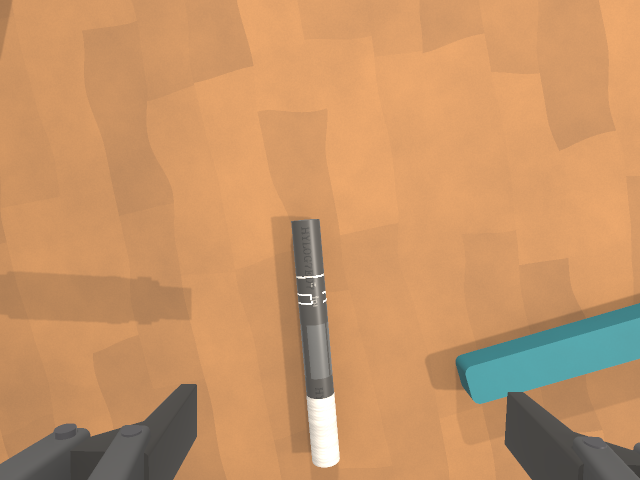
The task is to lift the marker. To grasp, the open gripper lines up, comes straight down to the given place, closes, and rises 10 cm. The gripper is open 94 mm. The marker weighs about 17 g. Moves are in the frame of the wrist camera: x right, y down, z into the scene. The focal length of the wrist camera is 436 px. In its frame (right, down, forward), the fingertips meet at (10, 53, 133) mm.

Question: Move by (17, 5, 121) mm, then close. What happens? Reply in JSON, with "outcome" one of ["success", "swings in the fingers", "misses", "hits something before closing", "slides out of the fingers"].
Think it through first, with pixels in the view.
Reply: Open fingertips: (285, 338) and (447, 342)
Their height above the table: 4 mm
Way in: clear.
The fingers overlap it by 12 mm from their tips.
Width at the pads: 15 mm
Once gripped, the pads press on it head-on.
Weight: about 17 g
Center of mass: (315, 342), 1 mm horizontally from the middle of where it's gripped
The pads can hold that.
Answer: {"outcome": "success"}

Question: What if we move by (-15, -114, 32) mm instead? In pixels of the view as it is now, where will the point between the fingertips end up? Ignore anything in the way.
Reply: (304, 77)

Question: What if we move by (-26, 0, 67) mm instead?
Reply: (283, 355)

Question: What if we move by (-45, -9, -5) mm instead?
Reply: (198, 389)

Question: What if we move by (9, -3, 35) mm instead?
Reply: (368, 369)
